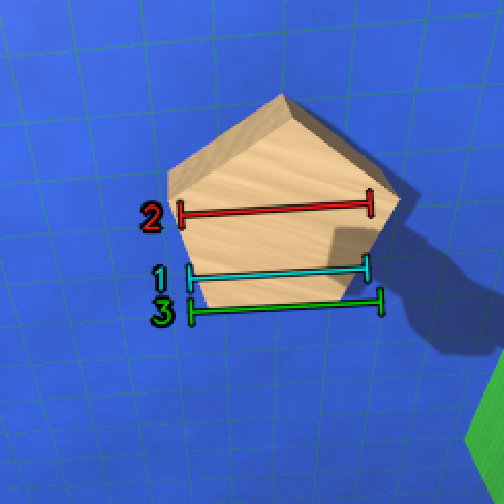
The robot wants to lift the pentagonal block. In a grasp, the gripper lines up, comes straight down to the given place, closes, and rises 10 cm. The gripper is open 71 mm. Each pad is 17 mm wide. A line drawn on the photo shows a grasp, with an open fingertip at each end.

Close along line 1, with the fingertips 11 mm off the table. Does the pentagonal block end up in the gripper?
Yes.
